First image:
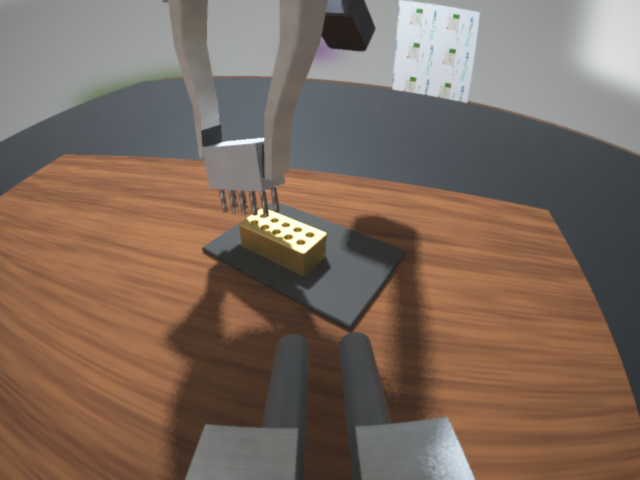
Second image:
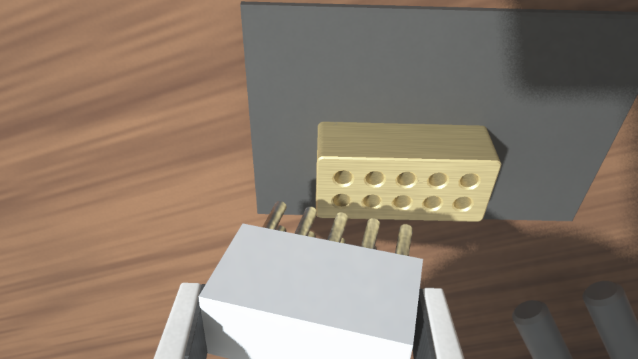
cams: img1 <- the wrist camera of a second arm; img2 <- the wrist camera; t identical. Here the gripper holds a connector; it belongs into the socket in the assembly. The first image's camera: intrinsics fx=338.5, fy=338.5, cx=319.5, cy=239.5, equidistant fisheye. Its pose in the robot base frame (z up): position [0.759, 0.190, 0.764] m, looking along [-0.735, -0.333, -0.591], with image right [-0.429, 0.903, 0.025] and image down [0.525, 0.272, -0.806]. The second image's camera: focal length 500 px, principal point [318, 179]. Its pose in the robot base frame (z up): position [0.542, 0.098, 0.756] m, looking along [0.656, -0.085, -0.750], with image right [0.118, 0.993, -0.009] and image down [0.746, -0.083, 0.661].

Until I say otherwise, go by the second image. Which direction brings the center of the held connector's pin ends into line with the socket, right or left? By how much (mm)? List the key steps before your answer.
Leading end at [340, 229], socket at [404, 191]
Gap along the axis ≈ 8.0 mm
Pushed straight in, it lands at [340, 207]
Its miss has a component of 65.4 px left
Scale that way ≈ 3.83 px/mm
Offset = 65.4 / 3.83 = 17.1 mm
Answer: Right, 17.1 mm
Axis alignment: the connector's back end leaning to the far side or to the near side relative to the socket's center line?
Near side
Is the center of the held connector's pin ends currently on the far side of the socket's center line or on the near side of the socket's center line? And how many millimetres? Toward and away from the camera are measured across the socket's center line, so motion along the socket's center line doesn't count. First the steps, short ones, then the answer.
The second image: leading end at [340, 229], socket at [404, 191]
The first image: leading end at [250, 211], socket at [281, 228]
Let g be the gap along the axis, d the offset away from the second image's camera, and s the offset to the right in the second image
s ≈ -17.1 mm
In the second image it looks 6.9 mm out along the axis: 0.69 g + 0.72 d + 0.07 s = 6.9
In the first image it looks 9.9 mm out along the axis: 0.83 g - 0.48 d - 0.29 s = 9.9
Solving: g = 8.0 mm, d = 3.6 mm
Answer: Far side, 3.6 mm
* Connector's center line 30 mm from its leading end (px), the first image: [240, 156]
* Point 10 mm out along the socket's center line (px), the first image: [280, 212]
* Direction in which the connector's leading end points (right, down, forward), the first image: [0.11, 0.92, 0.38]
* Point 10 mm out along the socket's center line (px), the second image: [409, 219]
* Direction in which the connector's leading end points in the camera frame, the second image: [0.24, -0.54, 0.81]
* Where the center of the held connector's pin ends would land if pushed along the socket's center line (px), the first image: [251, 223]
